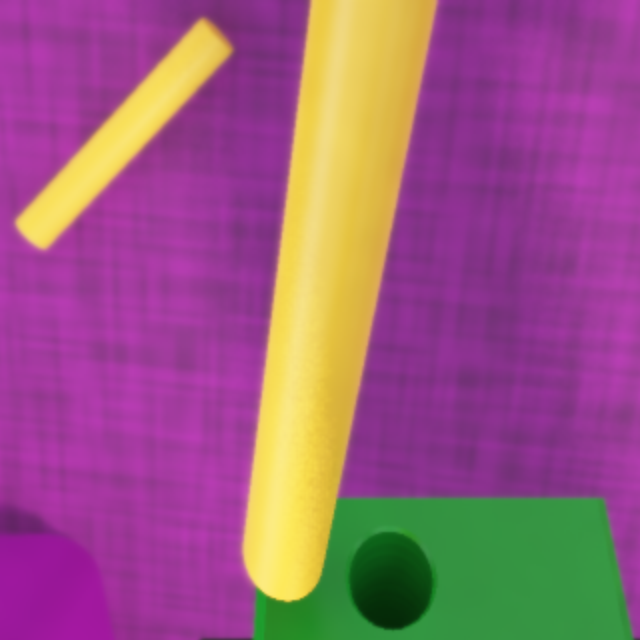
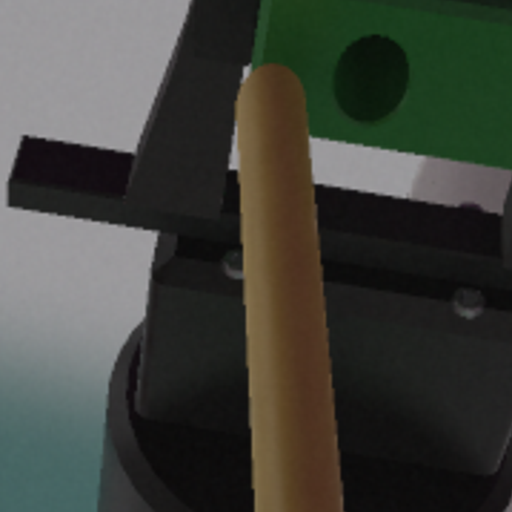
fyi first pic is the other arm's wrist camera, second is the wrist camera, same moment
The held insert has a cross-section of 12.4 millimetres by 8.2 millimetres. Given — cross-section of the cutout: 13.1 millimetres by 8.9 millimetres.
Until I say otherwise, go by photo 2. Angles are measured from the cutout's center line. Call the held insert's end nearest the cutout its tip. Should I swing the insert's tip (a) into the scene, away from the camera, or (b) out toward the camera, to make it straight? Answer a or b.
b
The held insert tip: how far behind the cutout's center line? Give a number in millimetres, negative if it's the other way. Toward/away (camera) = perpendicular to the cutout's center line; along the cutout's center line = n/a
0.9
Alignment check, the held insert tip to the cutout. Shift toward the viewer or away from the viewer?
Toward
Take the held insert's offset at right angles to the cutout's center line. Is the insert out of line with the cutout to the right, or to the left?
left
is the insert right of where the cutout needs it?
no
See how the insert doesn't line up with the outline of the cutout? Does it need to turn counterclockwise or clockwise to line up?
clockwise
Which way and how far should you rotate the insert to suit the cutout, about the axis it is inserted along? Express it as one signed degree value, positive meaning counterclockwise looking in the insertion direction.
-5.8°
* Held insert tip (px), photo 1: (283,552)
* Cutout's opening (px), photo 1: (391,576)
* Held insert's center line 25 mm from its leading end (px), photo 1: (314,363)
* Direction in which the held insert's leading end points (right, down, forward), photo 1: [-0.14, 0.70, 0.70]
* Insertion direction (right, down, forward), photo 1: [0.00, 0.68, 0.73]
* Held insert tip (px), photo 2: (270,107)
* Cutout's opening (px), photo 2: (370,82)
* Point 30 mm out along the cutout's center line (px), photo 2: (353,259)
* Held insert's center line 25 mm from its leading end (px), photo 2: (281,254)
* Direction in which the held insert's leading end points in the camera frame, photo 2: [-0.01, -0.73, 0.69]
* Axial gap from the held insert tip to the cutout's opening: 5.7 mm
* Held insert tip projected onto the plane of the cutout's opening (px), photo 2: (275,76)
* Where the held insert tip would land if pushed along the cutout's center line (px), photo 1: (285,587)
